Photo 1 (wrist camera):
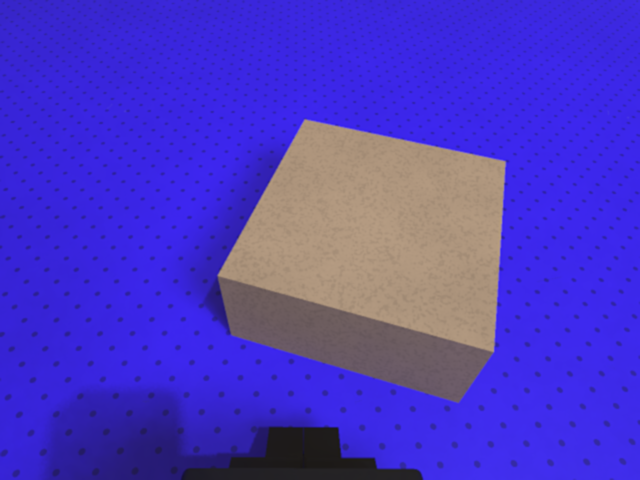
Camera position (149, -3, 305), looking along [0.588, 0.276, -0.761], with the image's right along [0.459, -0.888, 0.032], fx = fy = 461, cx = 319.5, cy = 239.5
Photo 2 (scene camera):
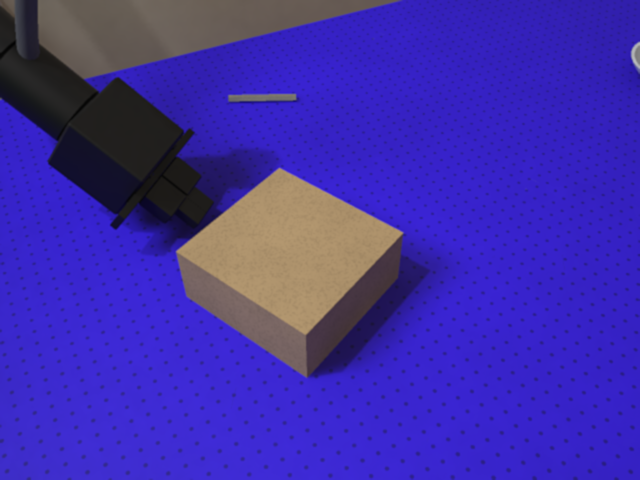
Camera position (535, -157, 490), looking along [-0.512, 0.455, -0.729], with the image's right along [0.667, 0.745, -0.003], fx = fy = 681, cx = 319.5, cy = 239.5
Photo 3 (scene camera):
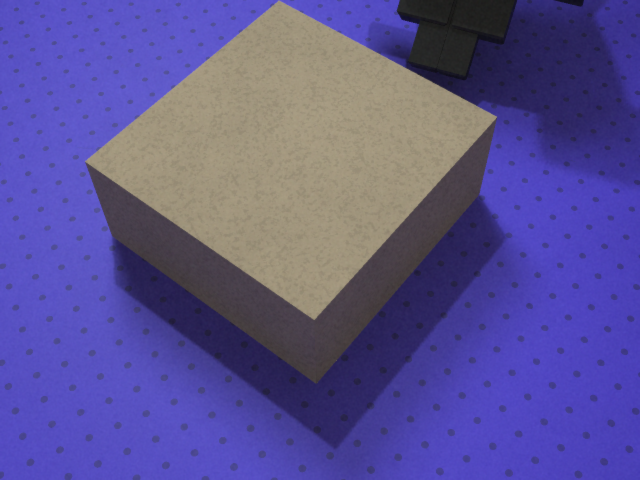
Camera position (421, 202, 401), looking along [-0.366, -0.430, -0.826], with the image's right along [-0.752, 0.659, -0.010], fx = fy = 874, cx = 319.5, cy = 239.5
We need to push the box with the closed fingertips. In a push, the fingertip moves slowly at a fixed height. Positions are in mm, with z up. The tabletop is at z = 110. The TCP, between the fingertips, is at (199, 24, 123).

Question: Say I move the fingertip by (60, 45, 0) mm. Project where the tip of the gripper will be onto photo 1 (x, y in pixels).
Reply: (281, 278)

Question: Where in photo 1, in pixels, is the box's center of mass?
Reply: (373, 245)

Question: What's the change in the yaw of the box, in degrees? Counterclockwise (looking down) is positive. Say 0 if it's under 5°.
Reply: -21
